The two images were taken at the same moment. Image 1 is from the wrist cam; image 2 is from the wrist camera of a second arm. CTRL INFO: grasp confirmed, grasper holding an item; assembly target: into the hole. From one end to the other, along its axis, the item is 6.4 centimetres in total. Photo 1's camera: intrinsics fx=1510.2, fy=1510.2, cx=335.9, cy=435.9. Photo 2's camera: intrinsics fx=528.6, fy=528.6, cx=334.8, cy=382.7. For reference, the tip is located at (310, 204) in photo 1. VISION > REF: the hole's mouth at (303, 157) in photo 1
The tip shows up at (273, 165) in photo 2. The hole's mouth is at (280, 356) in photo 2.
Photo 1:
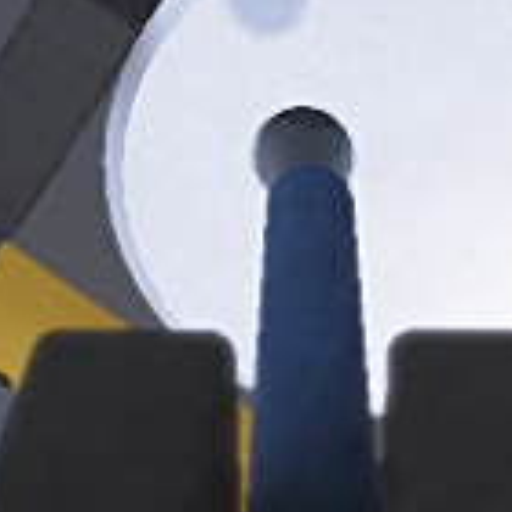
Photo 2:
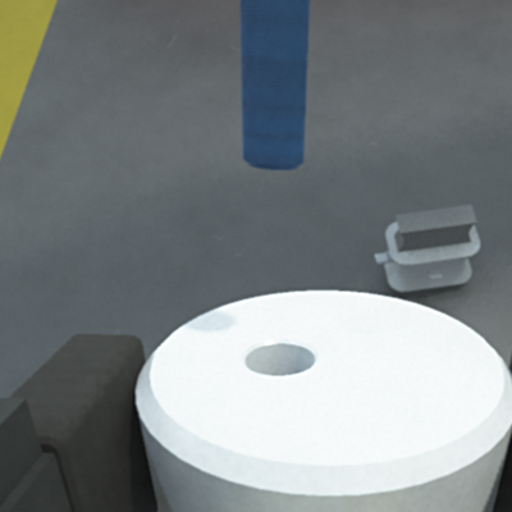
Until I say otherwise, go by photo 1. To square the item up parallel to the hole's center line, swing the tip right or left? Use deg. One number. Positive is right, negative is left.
2.8

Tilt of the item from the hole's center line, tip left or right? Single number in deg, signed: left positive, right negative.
2.8

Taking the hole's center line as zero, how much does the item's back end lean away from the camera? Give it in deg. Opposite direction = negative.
1.1

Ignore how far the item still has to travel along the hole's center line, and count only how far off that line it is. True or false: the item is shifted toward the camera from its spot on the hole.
True
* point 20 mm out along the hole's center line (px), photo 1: (291, 230)
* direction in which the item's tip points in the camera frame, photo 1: [-0.02, -0.48, 0.88]
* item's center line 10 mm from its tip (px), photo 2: (274, 60)
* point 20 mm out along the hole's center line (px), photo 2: (274, 193)
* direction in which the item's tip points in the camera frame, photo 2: [-0.07, 0.85, 0.52]
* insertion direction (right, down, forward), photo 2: [-0.02, 0.85, 0.52]
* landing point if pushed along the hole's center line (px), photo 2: (279, 344)
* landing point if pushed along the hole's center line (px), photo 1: (320, 125)
